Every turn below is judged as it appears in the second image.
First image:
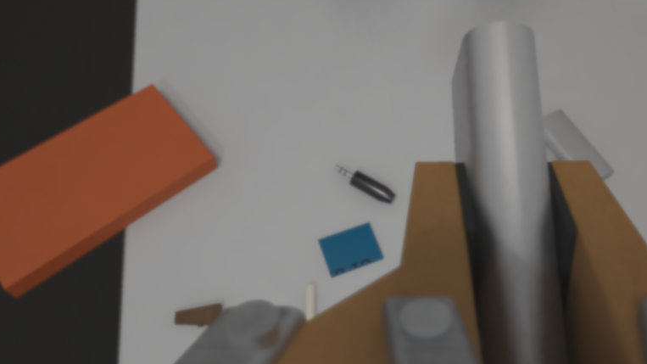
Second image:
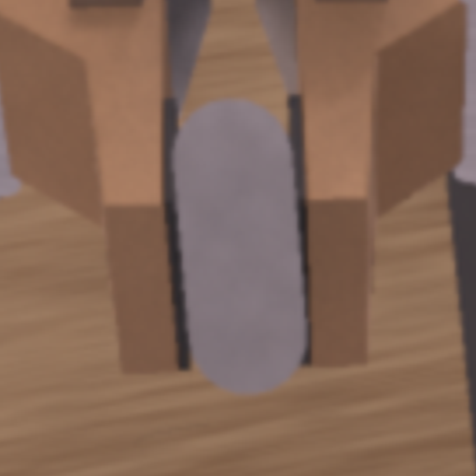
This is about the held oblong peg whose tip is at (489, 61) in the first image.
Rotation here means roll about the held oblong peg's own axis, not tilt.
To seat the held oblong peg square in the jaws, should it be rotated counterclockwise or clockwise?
clockwise

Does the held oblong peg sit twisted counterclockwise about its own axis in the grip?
yes
